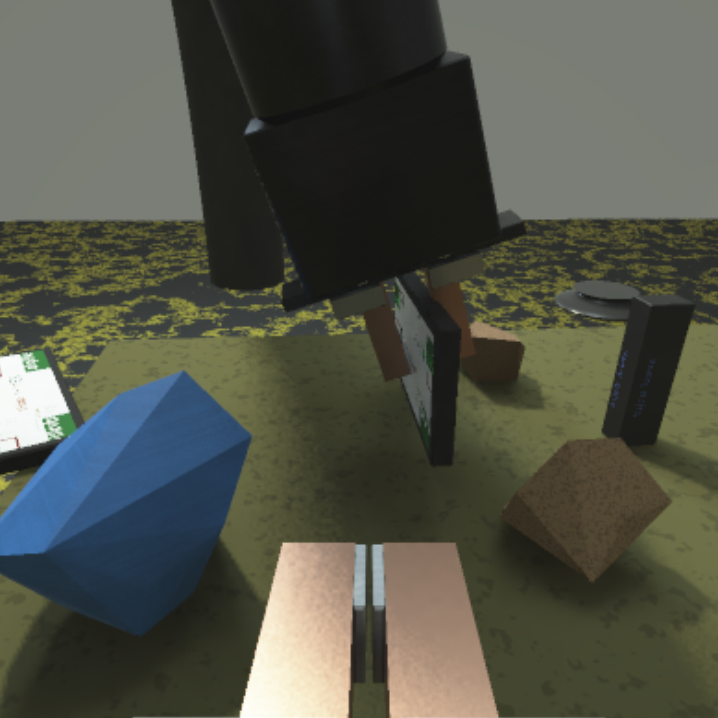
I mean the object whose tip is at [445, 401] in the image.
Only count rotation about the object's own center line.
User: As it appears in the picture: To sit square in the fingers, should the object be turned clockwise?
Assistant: No
